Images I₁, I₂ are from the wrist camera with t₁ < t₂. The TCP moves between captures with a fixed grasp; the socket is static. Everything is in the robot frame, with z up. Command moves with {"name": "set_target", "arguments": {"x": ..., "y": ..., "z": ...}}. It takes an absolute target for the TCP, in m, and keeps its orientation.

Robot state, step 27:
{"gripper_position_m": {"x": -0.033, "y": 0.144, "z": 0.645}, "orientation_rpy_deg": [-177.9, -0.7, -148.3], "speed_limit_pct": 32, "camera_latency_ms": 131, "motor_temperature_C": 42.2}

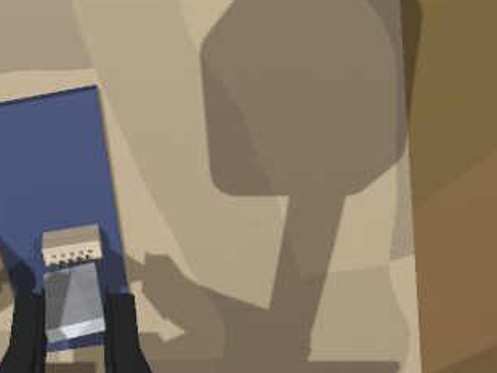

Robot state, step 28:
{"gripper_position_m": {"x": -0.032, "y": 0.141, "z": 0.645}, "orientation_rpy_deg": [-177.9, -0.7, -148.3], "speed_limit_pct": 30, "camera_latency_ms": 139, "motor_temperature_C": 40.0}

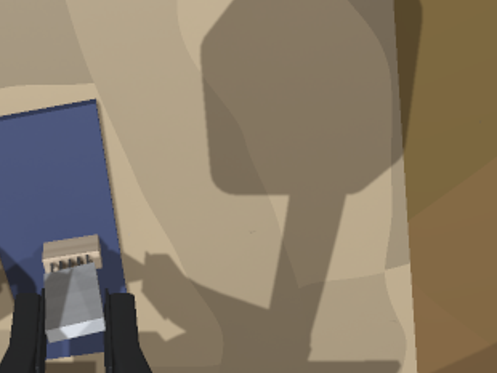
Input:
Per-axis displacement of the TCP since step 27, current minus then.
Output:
{"x": 0.001, "y": -0.003, "z": 0.000}
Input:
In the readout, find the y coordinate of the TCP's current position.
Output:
0.141
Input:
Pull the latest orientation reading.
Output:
[-177.9, -0.7, -148.3]
